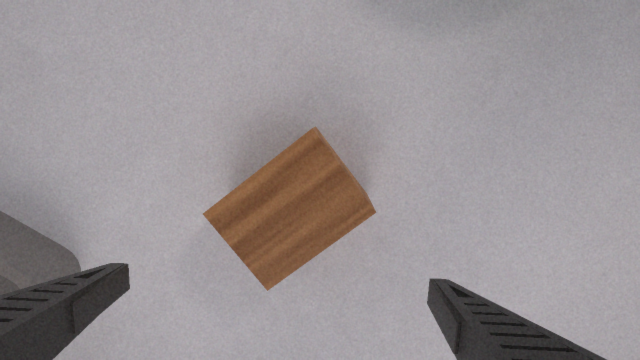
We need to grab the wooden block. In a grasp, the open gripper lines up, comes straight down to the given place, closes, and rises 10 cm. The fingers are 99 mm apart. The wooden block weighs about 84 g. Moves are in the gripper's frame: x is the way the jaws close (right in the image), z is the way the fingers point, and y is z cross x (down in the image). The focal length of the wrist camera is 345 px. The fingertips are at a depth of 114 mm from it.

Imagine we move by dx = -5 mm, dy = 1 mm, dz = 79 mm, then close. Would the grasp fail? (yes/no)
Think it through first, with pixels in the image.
Open fingertips: [201, 213] and [378, 221]
Their height above the table: 15 mm
Way in: clear.
The fingers overlap it by 27 mm from their tips.
They meet a corner or a slope.
That's too steep for friction to hold.
Answer: yes
